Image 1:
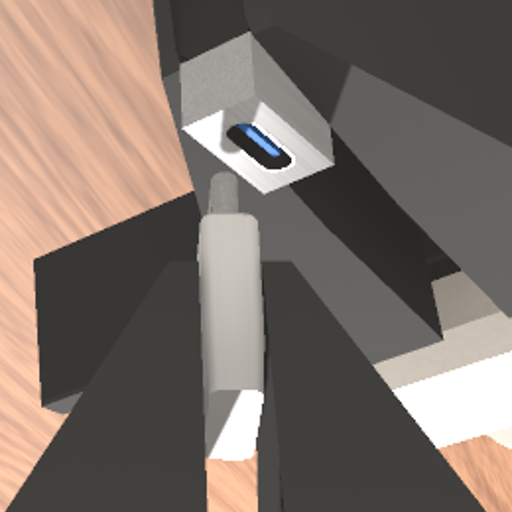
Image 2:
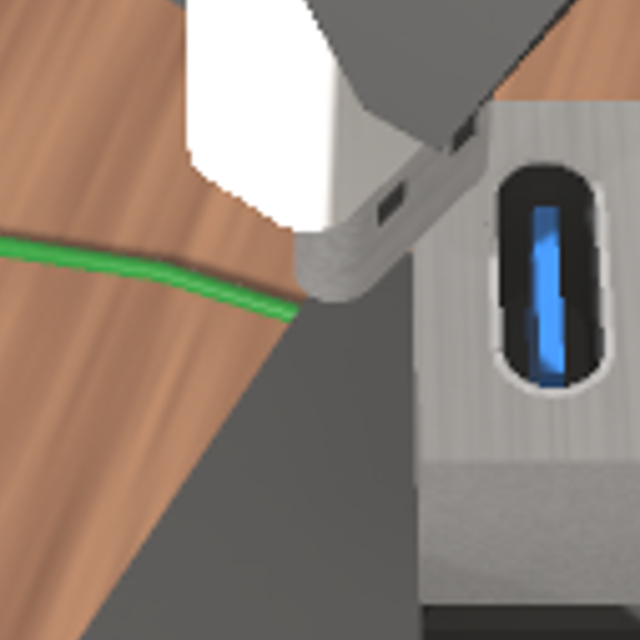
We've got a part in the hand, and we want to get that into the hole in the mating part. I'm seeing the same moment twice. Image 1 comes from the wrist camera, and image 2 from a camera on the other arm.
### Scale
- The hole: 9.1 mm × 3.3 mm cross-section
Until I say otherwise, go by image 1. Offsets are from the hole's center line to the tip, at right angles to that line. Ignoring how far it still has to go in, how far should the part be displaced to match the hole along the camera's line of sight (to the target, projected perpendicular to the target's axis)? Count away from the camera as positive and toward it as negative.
-3 mm
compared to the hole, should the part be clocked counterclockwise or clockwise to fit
counterclockwise
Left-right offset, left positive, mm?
4 mm
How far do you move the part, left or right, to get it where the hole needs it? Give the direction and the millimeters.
4 mm right
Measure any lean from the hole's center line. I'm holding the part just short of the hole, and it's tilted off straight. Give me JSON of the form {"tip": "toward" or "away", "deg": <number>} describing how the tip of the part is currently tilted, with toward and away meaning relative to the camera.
{"tip": "away", "deg": 2}
